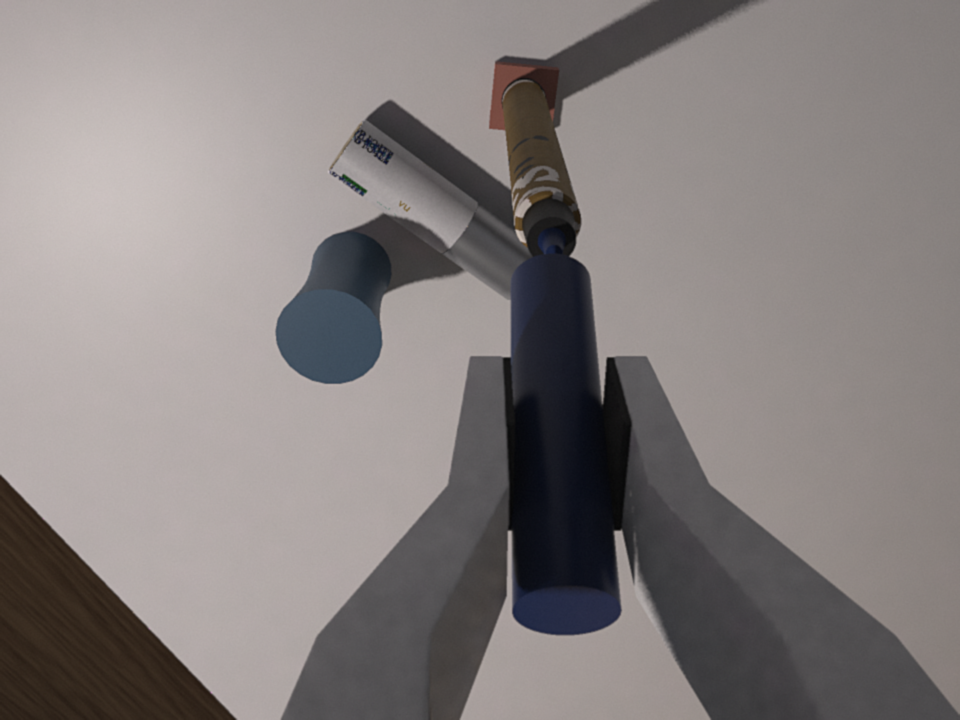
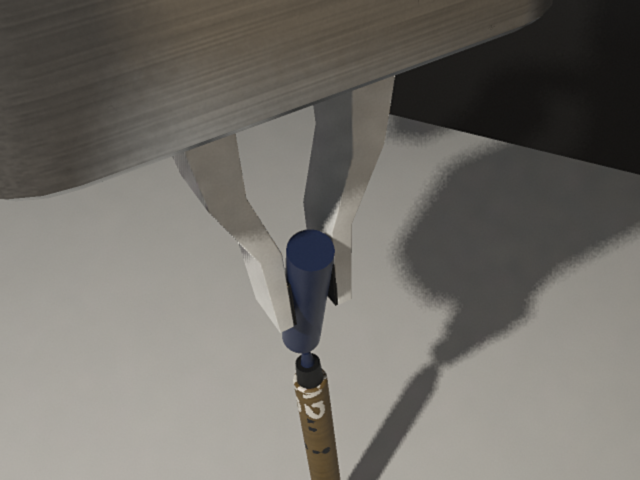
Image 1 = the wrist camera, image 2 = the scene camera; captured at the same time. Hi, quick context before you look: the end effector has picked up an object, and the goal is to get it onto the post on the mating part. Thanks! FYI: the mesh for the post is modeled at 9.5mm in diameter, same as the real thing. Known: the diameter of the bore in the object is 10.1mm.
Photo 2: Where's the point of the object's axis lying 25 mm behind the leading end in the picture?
x=304, y=301
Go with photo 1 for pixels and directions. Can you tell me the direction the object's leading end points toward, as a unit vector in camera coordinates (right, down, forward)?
[0.02, -0.75, 0.67]
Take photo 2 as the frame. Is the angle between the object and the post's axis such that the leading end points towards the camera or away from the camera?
Away
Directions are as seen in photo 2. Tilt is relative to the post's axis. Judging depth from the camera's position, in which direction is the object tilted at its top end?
Toward the camera's position
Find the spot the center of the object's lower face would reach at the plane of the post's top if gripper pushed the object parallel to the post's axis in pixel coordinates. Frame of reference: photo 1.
x=546, y=258
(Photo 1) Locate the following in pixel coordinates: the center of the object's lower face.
x=550, y=282
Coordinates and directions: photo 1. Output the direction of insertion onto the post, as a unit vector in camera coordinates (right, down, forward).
[0.00, -0.48, 0.88]
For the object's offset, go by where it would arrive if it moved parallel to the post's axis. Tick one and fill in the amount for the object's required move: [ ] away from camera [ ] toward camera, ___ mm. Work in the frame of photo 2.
Away from camera, 1.4 mm
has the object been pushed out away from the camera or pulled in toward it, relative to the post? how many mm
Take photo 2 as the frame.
pulled in toward the camera, 1.4 mm
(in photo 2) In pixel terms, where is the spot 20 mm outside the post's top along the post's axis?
x=299, y=310
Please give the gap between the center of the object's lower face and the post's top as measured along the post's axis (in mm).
9.8
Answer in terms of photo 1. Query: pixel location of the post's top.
x=554, y=252
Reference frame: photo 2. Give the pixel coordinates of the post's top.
x=306, y=351
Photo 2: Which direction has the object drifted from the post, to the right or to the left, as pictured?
It has drifted to the left.
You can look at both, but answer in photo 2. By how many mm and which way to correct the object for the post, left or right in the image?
0.8 mm right
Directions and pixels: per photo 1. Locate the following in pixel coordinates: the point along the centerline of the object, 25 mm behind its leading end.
x=556, y=408
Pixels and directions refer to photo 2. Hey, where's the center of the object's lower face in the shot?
x=301, y=335
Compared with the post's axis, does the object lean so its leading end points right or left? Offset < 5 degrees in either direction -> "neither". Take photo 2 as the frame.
Left
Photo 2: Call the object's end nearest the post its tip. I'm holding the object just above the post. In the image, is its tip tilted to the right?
No
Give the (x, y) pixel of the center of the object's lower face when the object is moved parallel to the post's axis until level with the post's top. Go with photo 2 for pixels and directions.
x=304, y=355
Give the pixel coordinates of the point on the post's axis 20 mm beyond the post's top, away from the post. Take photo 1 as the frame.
x=564, y=303
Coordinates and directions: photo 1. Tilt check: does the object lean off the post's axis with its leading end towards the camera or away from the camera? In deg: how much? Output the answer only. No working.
19 degrees towards
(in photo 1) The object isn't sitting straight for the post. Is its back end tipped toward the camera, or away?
Away
